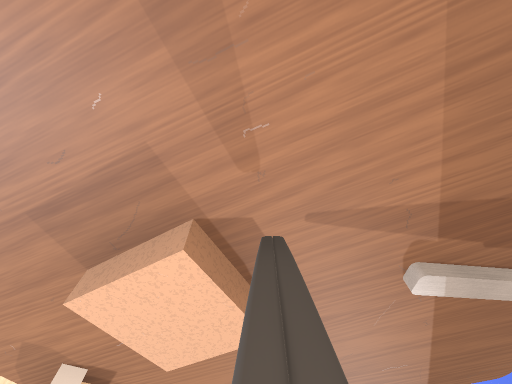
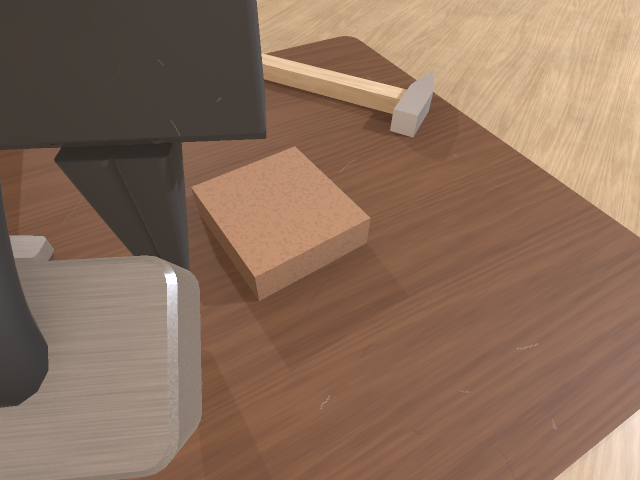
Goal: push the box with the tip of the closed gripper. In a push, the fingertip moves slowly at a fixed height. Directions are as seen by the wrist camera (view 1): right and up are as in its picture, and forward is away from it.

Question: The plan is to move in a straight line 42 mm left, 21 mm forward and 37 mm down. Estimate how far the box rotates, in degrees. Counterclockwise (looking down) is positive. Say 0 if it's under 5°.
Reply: 0

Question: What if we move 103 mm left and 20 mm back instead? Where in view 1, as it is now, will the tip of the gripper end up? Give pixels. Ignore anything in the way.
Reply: (16, 248)

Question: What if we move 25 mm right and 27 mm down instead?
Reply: (323, 295)
